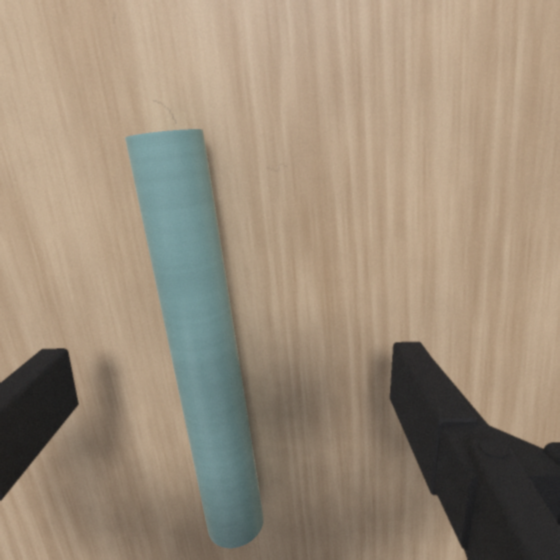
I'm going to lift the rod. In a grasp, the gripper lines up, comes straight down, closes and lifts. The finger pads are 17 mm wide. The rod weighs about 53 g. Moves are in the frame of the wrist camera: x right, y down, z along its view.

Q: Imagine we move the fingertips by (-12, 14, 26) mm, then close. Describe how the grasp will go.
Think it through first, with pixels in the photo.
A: Open fingertips: (79, 398) and (338, 393)
Their height above the table: 11 mm
Way in: clear.
The fingers overlap it by 11 mm from their tips.
Width at the pads: 23 mm
Once gripped, the pads press on it about 5° from head-on.
Weight: about 53 g
Center of mass: (205, 358), 15 mm horizontally from the middle of where it's gripped
The pads can hold that.
Answer: It's held firmly, and lifts cleanly.
